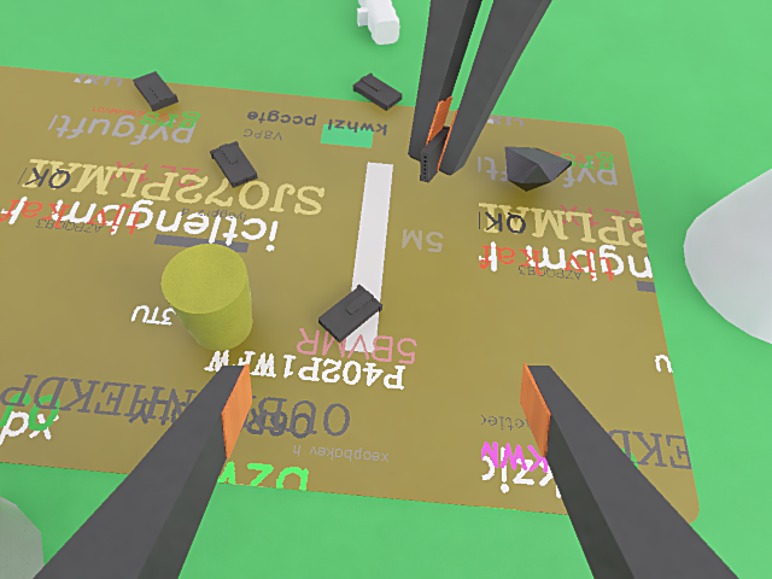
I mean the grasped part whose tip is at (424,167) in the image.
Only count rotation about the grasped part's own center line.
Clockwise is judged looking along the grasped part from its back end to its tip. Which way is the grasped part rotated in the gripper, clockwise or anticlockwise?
Clockwise
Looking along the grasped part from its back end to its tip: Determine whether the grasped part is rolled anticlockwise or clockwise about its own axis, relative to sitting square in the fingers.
Clockwise
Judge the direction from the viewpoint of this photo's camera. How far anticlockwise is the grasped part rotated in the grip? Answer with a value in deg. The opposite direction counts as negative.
10.9
